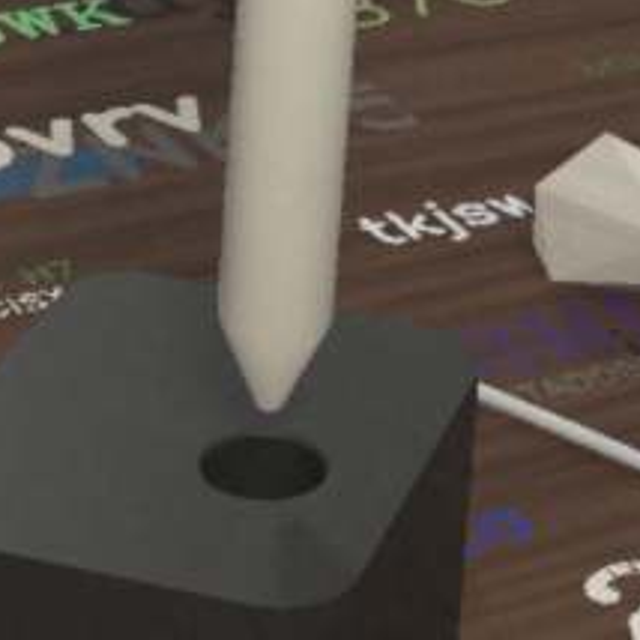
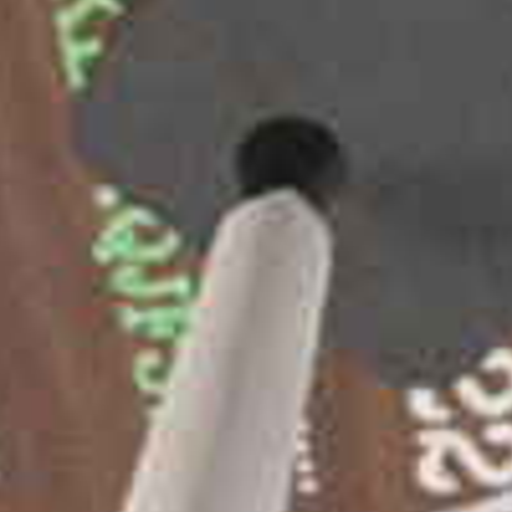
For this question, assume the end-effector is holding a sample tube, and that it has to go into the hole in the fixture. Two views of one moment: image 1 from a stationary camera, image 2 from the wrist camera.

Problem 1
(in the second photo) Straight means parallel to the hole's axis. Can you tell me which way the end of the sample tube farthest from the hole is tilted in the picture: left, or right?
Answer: Left

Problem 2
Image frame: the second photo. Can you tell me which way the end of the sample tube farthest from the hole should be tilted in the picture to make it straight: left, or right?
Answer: Right

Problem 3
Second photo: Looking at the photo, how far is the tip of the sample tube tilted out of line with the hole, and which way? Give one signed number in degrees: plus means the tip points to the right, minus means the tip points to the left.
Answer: 2°
